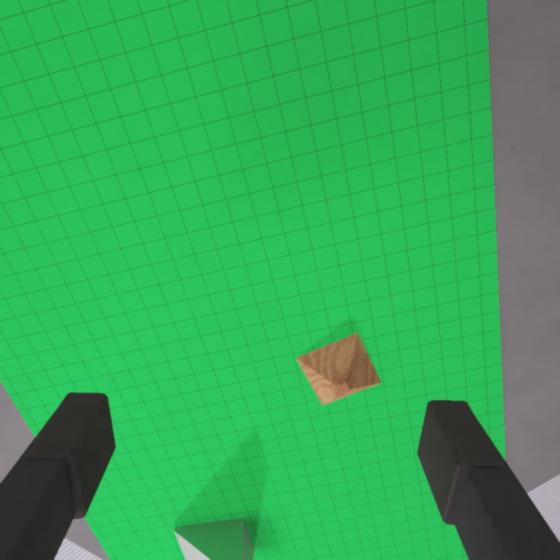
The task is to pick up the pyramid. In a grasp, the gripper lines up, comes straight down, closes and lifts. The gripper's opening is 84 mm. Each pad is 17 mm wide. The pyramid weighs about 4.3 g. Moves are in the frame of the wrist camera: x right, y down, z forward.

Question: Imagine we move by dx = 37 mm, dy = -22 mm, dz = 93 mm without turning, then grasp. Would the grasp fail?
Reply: Yes.

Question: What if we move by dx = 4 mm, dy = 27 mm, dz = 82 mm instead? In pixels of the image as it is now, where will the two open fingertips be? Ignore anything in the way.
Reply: [190, 423] and [373, 427]

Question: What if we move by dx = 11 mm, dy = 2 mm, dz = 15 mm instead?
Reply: [168, 412] and [440, 417]
